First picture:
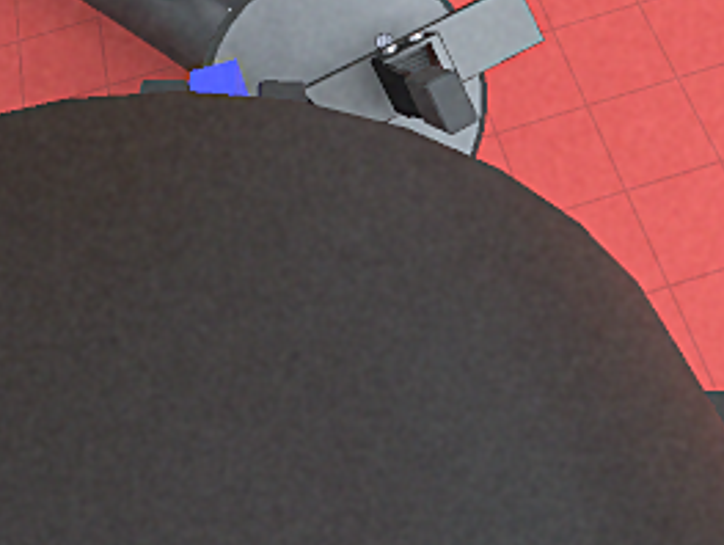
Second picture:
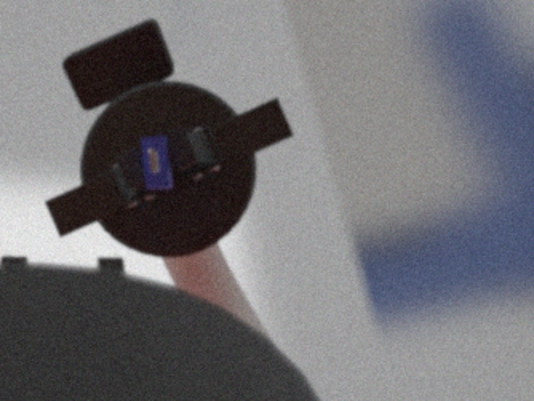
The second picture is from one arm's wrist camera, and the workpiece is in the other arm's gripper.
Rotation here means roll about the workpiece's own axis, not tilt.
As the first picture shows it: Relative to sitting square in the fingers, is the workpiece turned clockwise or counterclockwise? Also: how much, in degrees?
17° counterclockwise
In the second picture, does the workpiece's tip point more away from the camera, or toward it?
Toward
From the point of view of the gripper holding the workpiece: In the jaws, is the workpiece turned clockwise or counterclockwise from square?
Counterclockwise
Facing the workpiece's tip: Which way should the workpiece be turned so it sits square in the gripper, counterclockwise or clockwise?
Counterclockwise
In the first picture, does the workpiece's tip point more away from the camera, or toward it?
Away
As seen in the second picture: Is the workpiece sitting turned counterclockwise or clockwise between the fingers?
Clockwise
